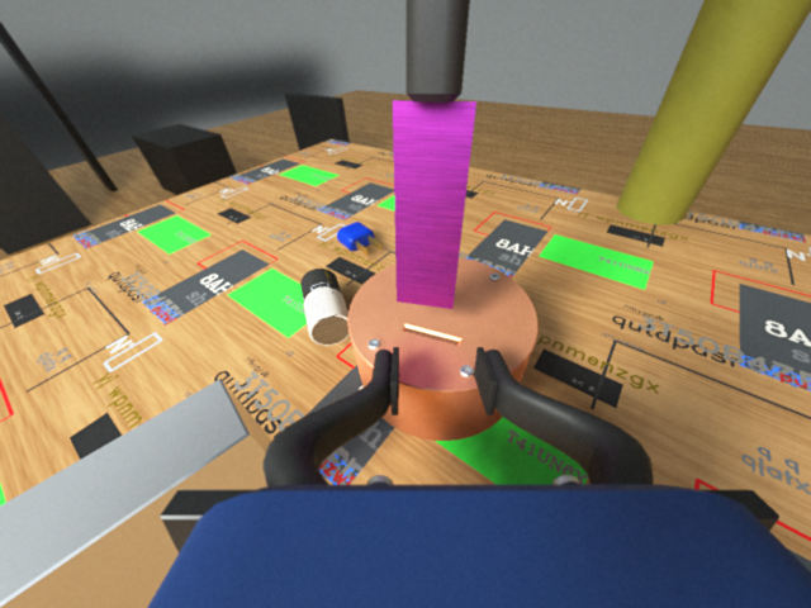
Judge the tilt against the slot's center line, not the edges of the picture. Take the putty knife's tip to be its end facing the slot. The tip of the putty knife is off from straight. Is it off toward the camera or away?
toward
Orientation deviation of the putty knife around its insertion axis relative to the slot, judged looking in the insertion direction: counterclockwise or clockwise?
counterclockwise
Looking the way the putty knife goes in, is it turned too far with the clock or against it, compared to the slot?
Against it
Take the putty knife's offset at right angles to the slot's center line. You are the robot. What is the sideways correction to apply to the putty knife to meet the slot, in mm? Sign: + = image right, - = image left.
+2.9 mm
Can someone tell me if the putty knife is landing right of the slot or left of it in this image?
It's landing left of it.
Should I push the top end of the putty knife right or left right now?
Left
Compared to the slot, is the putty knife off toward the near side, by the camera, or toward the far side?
Toward the far side, 4.2 mm.
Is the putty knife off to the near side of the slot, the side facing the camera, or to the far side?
far
